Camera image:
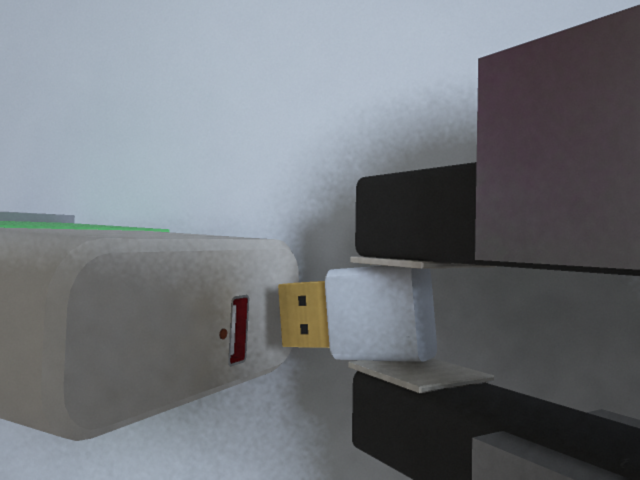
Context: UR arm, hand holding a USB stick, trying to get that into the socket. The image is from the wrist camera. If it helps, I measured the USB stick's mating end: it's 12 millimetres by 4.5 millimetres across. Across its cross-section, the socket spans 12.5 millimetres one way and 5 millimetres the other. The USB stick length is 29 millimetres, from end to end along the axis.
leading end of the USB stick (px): (286, 314)
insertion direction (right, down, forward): [-0.88, -0.05, 0.46]
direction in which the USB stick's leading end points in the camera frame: [-0.82, 0.10, 0.57]
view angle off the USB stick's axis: 52 degrees
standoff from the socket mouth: 8.4 mm
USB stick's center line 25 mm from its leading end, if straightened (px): (409, 330)
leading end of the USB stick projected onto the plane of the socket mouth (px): (250, 309)
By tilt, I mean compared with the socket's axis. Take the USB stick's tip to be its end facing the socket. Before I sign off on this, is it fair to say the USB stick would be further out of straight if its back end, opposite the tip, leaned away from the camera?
No
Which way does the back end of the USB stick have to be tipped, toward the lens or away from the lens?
Away from the lens
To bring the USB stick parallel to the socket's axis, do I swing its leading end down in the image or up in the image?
up
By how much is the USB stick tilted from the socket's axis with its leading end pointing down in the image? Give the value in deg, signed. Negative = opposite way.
7
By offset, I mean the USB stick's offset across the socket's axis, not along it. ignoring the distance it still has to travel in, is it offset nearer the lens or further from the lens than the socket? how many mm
further from the lens, 3.0 mm
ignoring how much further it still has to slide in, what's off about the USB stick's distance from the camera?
it's too far
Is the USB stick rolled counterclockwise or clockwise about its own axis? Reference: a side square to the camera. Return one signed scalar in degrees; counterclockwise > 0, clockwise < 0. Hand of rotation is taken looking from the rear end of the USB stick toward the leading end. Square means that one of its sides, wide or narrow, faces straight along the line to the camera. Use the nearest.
5
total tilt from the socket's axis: 11 degrees
